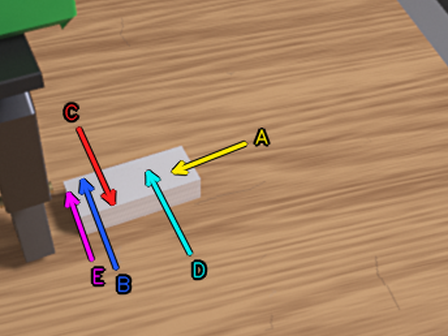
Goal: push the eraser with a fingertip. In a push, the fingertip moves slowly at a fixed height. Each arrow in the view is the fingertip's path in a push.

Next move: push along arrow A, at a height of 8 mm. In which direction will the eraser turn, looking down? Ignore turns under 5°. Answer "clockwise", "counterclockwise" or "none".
none
